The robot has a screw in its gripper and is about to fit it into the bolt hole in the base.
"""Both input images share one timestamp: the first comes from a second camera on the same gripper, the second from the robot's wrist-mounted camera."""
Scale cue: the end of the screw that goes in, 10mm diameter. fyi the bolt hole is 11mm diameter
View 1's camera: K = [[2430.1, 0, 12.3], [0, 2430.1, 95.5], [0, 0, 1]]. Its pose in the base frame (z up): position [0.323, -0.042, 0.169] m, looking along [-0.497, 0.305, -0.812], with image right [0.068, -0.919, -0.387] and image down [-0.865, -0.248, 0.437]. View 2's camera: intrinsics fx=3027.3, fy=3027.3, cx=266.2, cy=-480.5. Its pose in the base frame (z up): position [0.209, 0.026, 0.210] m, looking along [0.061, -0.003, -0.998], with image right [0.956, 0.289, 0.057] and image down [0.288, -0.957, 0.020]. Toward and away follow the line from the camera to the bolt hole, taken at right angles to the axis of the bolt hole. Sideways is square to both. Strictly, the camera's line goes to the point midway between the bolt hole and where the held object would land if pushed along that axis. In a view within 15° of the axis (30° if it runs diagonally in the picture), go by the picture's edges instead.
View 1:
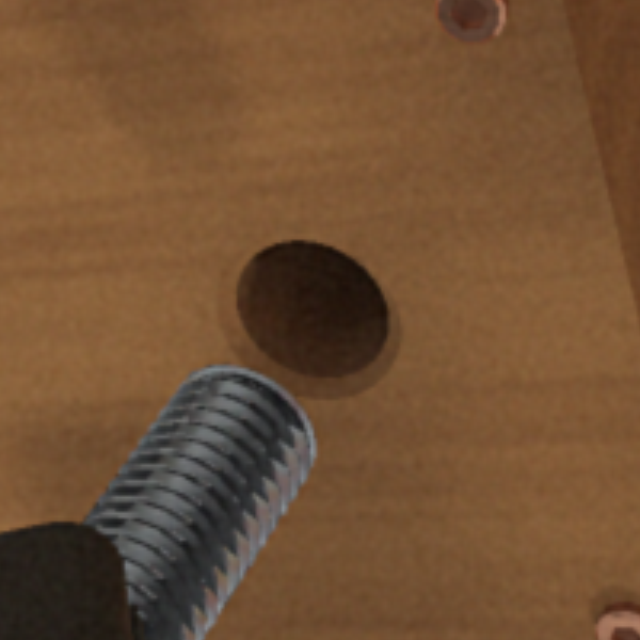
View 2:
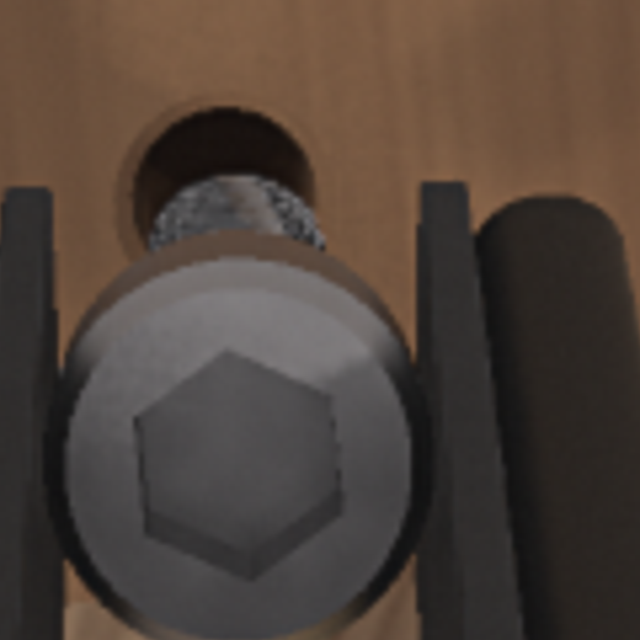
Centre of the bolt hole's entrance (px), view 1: [307, 318]
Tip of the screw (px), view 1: [248, 424]
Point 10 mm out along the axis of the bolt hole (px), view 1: [262, 396]
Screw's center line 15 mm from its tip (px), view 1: [149, 569]
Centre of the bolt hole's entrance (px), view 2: [225, 203]
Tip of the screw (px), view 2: [236, 264]
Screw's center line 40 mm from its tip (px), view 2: [238, 428]
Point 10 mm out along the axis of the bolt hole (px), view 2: [233, 248]
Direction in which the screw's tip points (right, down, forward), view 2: [-0.01, 0.08, 1.00]
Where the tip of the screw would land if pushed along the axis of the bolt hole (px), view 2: [225, 204]
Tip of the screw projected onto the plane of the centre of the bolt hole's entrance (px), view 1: [308, 318]

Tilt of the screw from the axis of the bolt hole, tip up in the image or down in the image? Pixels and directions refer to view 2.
Down

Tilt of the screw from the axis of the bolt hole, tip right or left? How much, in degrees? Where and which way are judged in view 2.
Right, 2.6°

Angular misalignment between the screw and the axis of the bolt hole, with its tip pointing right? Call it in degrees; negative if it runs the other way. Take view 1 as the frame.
3.2

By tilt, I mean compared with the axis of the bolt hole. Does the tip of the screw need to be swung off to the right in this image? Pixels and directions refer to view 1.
No.
